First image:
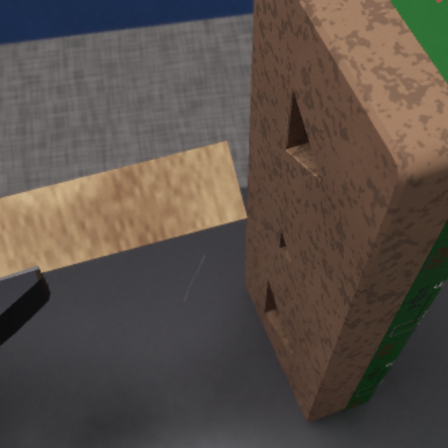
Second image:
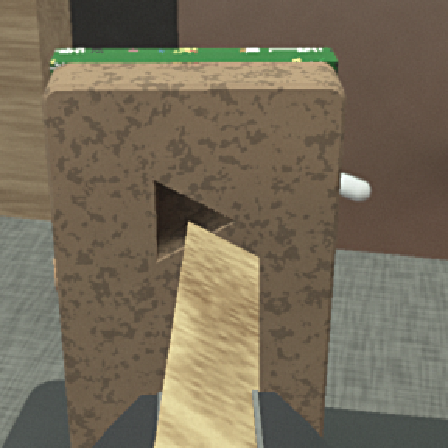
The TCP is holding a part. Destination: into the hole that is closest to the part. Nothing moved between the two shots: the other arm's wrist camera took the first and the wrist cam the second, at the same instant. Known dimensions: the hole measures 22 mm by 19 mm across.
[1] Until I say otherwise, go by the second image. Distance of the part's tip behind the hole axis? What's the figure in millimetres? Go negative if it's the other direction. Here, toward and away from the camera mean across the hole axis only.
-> -1.7
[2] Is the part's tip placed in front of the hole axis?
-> yes
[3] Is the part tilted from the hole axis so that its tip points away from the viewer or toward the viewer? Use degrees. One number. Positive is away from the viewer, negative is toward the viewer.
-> 0
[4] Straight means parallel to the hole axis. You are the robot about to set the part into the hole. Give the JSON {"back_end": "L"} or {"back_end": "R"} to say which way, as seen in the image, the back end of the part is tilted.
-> {"back_end": "L"}
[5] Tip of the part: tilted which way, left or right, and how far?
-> 4° to the right
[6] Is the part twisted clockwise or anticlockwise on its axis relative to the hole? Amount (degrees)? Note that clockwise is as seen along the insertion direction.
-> anticlockwise, 1 deg
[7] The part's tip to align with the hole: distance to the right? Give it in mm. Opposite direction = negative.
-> -7.1
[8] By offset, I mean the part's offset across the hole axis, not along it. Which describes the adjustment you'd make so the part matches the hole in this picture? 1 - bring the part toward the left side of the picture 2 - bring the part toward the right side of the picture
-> 1
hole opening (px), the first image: [299, 140]
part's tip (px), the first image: [233, 182]
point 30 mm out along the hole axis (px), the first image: [183, 177]
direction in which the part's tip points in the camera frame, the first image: [0.96, -0.27, 0.11]
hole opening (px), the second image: [182, 221]
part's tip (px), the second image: [212, 256]
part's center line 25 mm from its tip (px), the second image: [206, 320]
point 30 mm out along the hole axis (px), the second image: [180, 288]
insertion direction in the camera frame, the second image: [-0.01, -0.43, 0.90]
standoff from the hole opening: 19.9 mm
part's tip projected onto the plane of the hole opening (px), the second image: [210, 215]
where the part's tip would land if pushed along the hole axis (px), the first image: [311, 157]
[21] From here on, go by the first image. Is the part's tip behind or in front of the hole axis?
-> in front
